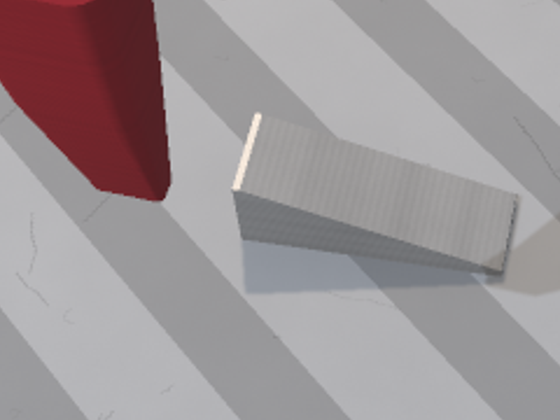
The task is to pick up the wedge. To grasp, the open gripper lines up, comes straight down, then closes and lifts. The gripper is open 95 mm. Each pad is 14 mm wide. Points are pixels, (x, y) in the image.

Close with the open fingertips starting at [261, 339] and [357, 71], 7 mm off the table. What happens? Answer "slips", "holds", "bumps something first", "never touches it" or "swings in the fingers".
holds
